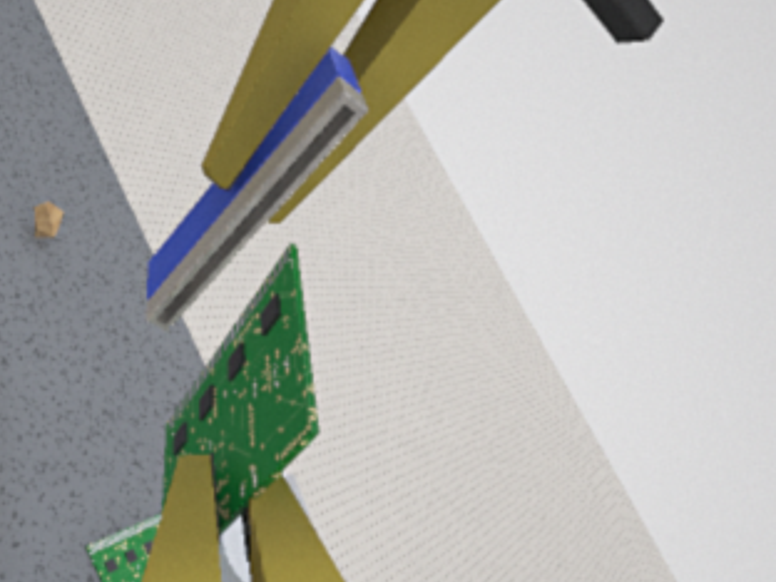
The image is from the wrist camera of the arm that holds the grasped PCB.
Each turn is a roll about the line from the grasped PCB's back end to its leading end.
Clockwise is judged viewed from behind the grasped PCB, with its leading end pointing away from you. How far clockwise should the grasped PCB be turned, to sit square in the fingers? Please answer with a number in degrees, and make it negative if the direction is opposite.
-24
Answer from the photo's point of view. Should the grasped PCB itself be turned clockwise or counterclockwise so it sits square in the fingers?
counterclockwise
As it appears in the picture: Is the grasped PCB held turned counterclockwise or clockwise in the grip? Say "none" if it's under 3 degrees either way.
clockwise
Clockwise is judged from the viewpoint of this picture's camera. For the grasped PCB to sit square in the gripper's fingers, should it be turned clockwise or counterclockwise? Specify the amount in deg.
24 degrees counterclockwise
